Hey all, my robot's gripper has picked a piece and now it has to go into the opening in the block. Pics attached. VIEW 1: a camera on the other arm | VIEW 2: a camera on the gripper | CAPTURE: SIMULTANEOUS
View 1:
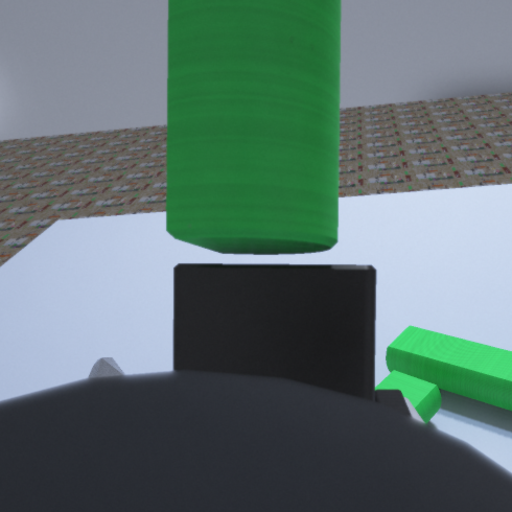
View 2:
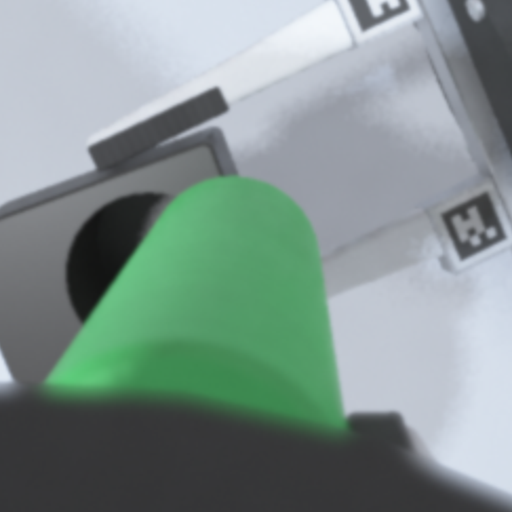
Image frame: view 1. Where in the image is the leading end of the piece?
[245, 247]
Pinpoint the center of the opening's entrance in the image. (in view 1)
[272, 269]
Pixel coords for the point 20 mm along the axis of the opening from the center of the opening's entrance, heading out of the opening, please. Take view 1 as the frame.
[273, 171]
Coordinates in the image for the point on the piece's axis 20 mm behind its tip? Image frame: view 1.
[246, 133]
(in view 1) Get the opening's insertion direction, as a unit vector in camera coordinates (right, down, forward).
[-0.01, 1.00, 0.03]
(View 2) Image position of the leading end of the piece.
[234, 260]
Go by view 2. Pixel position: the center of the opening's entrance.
[150, 277]
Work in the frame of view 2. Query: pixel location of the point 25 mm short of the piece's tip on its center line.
[228, 287]
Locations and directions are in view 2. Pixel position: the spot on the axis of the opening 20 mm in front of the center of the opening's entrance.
[140, 298]
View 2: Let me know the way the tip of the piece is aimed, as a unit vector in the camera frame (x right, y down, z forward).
[-0.01, -0.22, 0.98]
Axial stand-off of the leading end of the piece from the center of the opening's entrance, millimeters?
3.1 mm
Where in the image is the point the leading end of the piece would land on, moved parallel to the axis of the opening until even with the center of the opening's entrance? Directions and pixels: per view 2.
[235, 257]
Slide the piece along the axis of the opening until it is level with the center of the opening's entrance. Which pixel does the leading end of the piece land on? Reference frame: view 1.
[245, 264]
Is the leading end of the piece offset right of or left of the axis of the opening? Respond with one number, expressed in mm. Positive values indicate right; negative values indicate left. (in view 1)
-5.2
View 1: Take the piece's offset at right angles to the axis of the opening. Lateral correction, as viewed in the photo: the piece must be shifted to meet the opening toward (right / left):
Right
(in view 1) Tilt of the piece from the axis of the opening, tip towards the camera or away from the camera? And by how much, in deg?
0.9 degrees towards
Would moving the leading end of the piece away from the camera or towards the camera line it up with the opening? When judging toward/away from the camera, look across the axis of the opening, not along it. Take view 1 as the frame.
Away
